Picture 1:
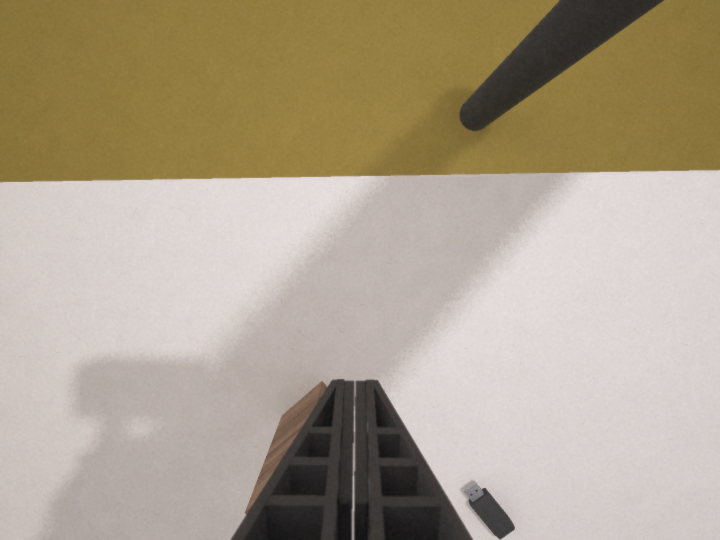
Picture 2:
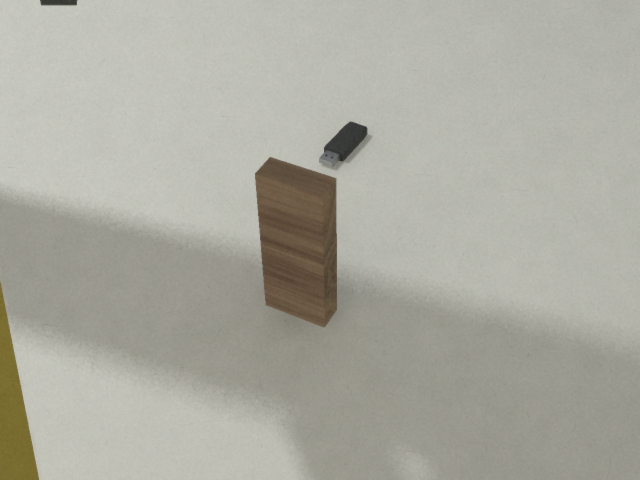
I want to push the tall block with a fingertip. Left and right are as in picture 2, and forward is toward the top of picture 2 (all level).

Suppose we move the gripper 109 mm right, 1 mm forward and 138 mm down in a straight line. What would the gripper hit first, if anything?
The tall block
